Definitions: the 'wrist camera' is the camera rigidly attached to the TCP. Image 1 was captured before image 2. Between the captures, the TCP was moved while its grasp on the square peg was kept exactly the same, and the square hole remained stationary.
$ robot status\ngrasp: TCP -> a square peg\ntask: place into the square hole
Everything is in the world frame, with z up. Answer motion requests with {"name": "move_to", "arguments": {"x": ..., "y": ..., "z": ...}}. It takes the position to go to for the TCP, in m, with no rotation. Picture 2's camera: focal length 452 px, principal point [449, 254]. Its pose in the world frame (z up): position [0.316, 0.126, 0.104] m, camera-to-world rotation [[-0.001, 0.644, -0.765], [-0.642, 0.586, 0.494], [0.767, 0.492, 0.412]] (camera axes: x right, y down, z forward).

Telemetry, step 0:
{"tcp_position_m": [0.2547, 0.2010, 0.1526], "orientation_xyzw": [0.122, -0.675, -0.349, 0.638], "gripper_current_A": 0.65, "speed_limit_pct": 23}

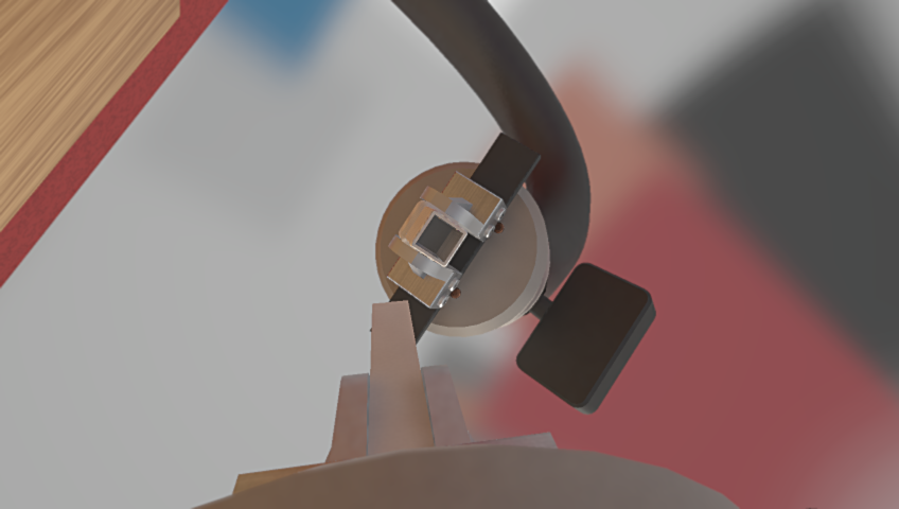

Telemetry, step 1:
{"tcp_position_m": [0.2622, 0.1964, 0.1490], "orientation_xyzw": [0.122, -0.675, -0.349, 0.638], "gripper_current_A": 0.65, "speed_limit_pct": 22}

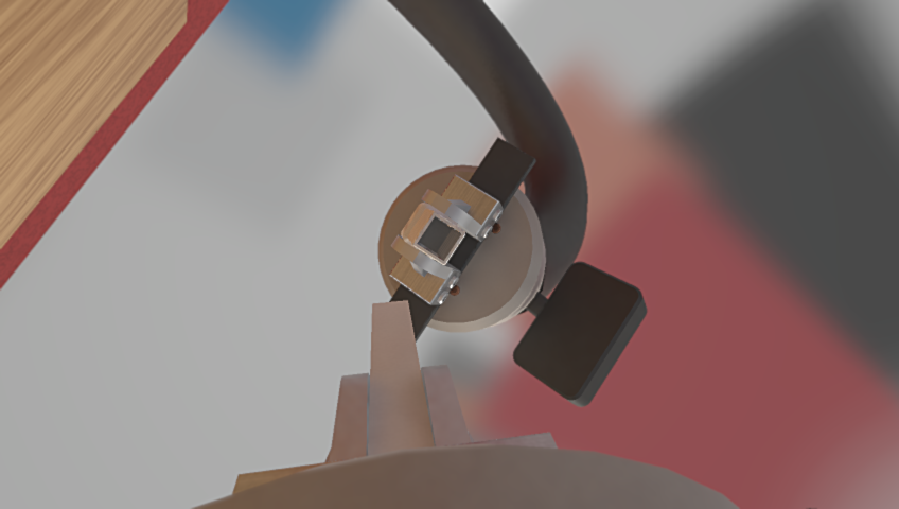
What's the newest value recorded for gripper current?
0.65 A

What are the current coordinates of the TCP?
[0.2622, 0.1964, 0.1490]
